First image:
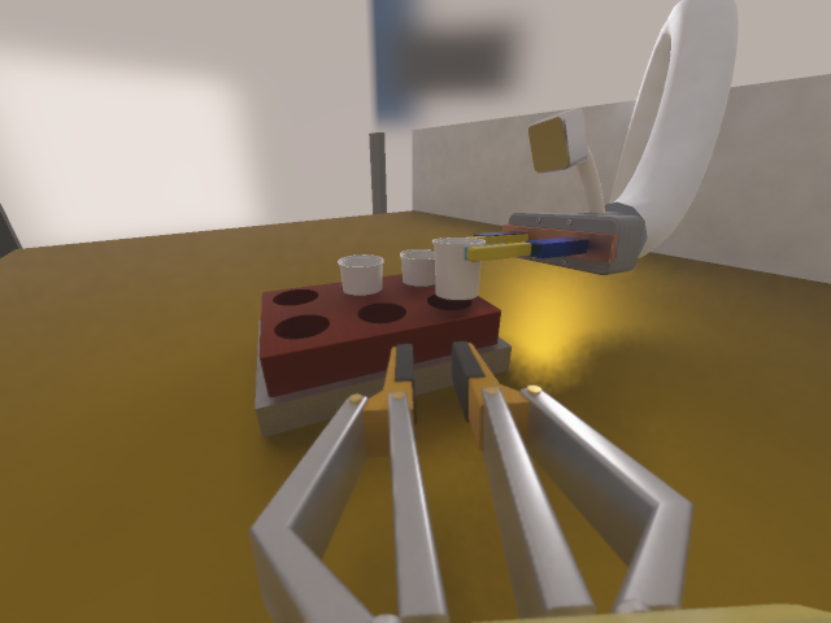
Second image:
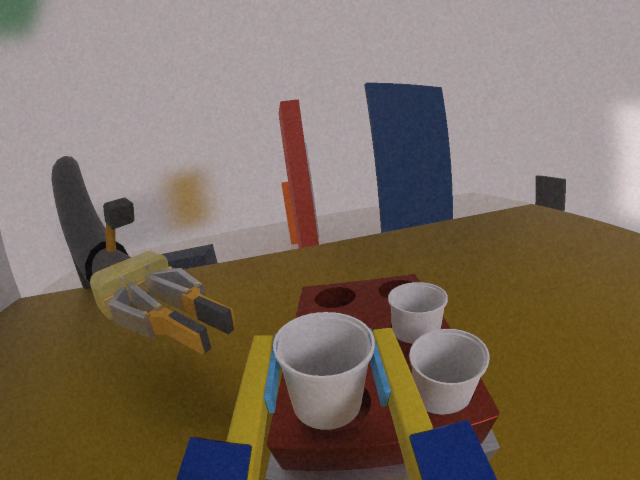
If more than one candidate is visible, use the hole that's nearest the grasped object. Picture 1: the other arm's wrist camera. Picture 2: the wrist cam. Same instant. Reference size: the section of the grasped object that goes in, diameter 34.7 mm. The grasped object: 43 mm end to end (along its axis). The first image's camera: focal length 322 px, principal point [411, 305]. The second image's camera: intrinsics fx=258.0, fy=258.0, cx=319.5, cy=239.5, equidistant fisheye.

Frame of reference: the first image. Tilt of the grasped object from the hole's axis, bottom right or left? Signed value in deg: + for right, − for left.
1
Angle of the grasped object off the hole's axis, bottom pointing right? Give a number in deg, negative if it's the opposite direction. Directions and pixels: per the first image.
1
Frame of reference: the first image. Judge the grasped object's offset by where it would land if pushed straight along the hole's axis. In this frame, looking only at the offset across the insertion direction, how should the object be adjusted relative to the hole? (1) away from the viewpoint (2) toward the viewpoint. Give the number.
1
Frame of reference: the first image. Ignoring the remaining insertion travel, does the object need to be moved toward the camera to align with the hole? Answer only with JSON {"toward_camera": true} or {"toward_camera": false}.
{"toward_camera": false}
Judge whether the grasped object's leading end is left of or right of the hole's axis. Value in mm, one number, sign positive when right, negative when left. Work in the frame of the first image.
6
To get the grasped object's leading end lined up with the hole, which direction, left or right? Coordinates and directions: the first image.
Left
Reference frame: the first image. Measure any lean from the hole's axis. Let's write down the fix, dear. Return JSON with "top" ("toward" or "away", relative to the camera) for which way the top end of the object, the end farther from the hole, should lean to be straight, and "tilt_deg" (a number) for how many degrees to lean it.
{"top": "toward", "tilt_deg": 5}
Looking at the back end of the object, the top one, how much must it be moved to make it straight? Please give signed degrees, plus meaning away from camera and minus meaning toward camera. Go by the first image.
-5°
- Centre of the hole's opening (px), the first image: [449, 301]
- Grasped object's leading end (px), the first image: [456, 293]
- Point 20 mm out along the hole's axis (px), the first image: [450, 278]
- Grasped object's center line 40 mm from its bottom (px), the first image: [458, 245]
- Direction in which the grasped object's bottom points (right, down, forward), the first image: [0.01, 0.95, 0.31]
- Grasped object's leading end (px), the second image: [326, 401]
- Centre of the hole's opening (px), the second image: [335, 402]
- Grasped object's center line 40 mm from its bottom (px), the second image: [324, 346]
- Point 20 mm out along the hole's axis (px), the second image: [331, 379]
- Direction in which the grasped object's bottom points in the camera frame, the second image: [0.04, 0.95, 0.32]
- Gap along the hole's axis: 7 mm
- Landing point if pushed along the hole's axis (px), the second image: [328, 409]
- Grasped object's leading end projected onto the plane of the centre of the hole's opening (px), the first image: [456, 301]
